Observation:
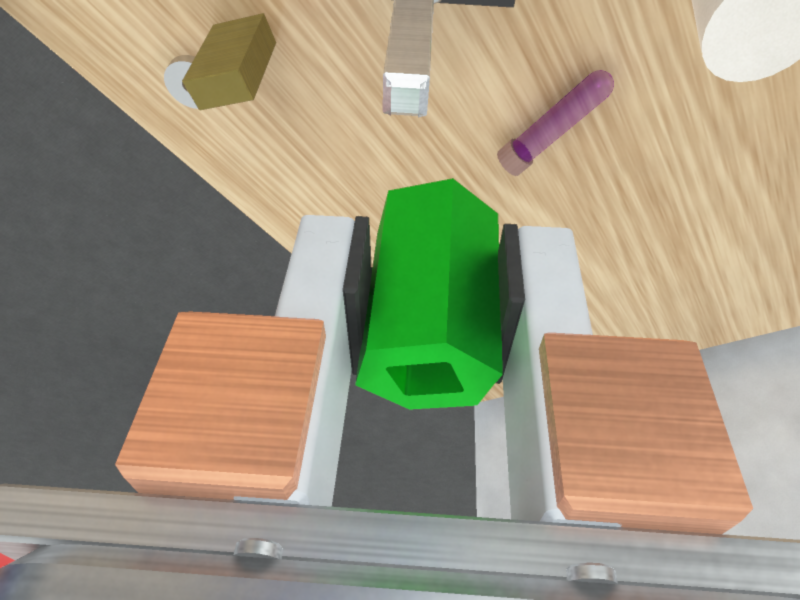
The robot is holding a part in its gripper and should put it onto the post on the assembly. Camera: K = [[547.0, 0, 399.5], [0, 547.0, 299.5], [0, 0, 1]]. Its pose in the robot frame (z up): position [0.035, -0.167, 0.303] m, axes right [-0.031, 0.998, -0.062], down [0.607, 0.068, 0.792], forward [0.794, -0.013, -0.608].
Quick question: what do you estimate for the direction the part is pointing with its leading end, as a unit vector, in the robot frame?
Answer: [-0.04, 0.02, -1.00]
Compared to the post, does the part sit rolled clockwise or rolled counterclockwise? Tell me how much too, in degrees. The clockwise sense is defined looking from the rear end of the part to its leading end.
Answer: Counterclockwise, 20°
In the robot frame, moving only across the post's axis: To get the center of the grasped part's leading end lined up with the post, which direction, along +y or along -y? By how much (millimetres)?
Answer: -y, 7.5 mm
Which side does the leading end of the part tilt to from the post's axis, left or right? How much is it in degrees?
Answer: Right, 1°
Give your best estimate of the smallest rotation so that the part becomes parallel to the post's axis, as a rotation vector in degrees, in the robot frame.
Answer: [-1, -3, 0]
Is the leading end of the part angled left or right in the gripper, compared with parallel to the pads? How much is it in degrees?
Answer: Right, 1°
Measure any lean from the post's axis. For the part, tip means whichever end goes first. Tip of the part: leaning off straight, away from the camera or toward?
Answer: Toward
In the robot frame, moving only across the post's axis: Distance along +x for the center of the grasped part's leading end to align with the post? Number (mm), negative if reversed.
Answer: -6.8
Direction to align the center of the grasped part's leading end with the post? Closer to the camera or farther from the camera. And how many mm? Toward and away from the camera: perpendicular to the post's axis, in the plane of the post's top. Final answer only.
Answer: Closer, 6.8 mm
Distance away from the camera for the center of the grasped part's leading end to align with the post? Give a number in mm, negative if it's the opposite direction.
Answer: -6.8
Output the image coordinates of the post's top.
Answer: [405, 100]
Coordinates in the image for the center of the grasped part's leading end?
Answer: [435, 222]
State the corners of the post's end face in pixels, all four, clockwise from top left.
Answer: [386, 81], [425, 84], [422, 118], [386, 115]
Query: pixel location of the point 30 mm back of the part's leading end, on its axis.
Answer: [426, 366]
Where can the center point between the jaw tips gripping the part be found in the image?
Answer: [432, 267]
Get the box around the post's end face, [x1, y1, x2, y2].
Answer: [386, 81, 425, 118]
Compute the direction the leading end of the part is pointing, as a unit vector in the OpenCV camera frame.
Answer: [0.08, -0.82, 0.57]
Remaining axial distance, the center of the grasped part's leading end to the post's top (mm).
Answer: 28.0 mm
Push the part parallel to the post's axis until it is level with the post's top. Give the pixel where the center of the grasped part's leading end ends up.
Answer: [438, 130]
